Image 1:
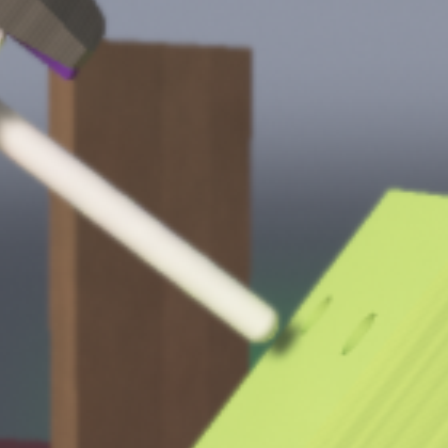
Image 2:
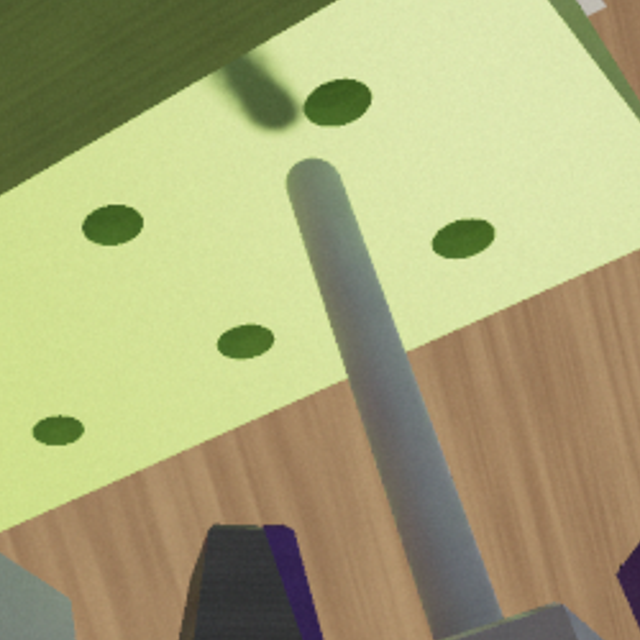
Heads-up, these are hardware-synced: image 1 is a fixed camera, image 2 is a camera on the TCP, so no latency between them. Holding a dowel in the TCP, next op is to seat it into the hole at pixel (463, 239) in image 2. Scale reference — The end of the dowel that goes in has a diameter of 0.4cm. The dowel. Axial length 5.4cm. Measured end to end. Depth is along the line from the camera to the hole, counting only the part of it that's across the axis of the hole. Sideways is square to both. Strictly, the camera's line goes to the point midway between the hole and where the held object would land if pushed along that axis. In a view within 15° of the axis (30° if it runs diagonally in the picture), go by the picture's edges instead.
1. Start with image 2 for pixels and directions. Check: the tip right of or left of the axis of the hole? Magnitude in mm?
Left, 8.8 mm
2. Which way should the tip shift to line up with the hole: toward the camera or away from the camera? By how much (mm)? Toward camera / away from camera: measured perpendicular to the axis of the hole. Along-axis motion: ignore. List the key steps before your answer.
Image 2: tip at [307, 165], hole at [463, 239]
Image 1: tip at [274, 334], hole at [358, 333]
Let g be the gap along the axis, d the offset away from image 2's camera, and s the offset to the right in image 2
s ≈ -8.8 mm
In image 2 it looks -8.7 mm out along the axis: 0.79 g + 0.62 d + 0.03 s = -8.7
In image 1 it looks 6.9 mm out along the axis: 0.97 g - 0.23 d - 0.04 s = 6.9
Solving: g = 2.7 mm, d = -17.1 mm
=> Away, 17.1 mm
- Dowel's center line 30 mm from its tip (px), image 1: [46, 160]
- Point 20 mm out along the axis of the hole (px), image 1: [196, 208]
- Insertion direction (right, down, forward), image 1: [0.80, 0.56, 0.20]
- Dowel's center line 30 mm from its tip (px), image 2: [429, 516]
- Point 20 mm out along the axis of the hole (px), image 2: [554, 446]
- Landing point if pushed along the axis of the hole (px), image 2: [298, 141]
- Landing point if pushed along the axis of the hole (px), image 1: [294, 349]
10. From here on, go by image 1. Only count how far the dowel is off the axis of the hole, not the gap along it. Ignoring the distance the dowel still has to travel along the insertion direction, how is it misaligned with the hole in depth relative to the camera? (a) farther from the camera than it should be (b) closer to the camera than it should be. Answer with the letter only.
a
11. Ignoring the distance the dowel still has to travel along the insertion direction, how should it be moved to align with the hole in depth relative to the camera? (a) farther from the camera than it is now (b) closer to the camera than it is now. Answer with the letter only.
b
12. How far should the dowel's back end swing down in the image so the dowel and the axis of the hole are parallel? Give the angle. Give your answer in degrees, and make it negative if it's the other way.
0
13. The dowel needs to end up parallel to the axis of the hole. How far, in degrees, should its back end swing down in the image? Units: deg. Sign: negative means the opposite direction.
0
